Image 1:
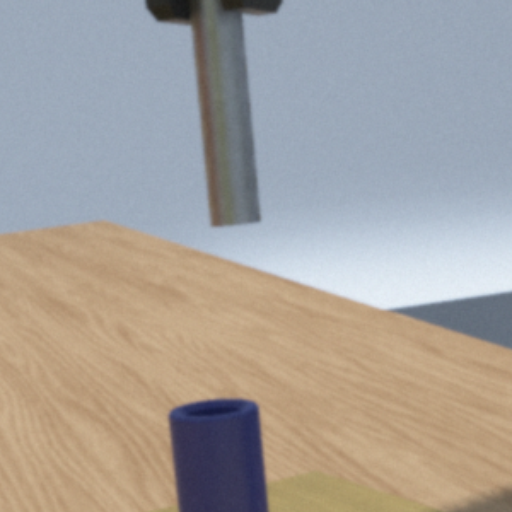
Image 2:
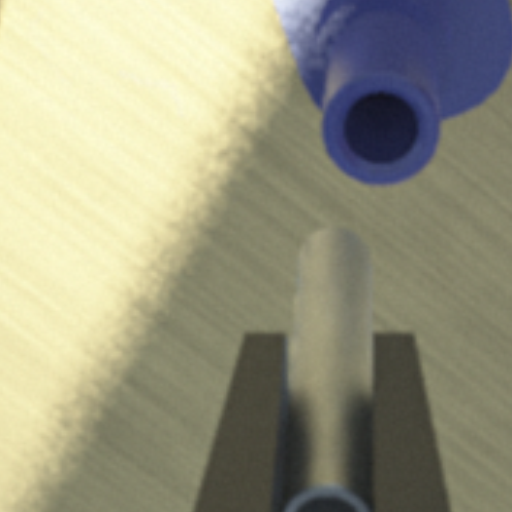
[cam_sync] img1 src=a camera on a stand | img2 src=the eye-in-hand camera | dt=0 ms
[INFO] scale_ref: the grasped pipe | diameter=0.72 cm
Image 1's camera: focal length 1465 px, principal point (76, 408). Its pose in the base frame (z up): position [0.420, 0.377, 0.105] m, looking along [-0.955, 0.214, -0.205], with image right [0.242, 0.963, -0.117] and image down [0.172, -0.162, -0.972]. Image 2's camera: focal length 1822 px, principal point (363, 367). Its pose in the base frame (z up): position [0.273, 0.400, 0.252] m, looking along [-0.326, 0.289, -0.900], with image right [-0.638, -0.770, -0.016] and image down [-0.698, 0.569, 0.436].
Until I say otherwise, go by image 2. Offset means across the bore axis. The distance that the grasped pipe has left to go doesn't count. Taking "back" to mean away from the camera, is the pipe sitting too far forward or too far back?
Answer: too far back

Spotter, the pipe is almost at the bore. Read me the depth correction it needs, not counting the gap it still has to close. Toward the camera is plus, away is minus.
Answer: +5.0 mm

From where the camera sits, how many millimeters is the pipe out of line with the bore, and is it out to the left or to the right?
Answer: 4.1 mm, to the left

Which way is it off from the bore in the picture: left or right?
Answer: Left

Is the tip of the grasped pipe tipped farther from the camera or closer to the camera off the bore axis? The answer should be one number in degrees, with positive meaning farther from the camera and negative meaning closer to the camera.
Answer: -3

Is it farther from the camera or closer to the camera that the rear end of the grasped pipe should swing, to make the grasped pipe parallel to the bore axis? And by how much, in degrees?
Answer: 3° closer

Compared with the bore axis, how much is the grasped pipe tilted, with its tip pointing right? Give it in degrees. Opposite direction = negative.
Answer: -1
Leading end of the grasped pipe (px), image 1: (235, 224)
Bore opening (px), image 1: (213, 408)
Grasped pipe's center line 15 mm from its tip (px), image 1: (225, 116)
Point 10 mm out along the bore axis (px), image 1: (206, 339)
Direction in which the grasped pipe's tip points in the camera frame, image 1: [0.11, 0.98, 0.15]
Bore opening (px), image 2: (381, 130)
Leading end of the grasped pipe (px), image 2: (335, 260)
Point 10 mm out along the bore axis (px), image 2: (380, 161)
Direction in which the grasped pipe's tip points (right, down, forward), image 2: [0.00, -0.48, 0.88]
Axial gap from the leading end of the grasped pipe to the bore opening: 25.6 mm
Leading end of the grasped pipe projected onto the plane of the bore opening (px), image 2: (342, 172)
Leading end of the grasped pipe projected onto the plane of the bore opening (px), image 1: (252, 399)
